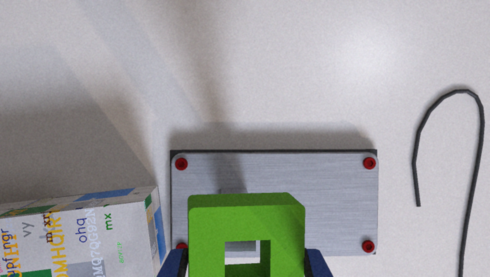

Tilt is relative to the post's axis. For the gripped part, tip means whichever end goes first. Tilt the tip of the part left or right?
Right

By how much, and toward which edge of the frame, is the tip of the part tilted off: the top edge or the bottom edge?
3° toward the top edge

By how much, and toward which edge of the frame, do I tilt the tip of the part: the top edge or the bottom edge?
3° toward the bottom edge

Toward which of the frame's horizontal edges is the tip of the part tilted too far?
Toward the top edge
